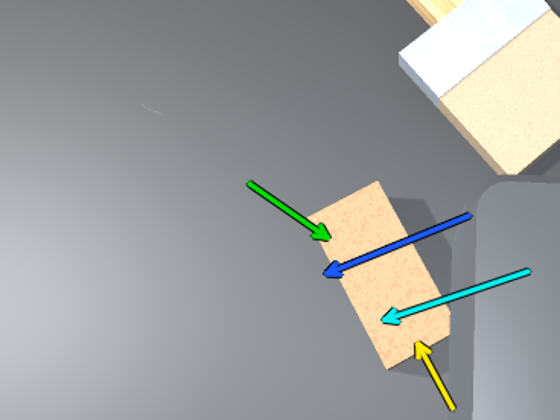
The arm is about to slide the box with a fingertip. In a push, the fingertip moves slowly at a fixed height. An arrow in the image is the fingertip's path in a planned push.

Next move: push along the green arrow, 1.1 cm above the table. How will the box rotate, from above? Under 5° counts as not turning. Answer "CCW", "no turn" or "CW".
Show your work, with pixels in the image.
The push goes from [249, 183] to [327, 237].
In the image, it goes mostly right.
The center of mass is at [383, 277].
The push's line passes through the center of mass.
Pushing right, through the center of mass, slides it with almost no turn.
Answer: no turn
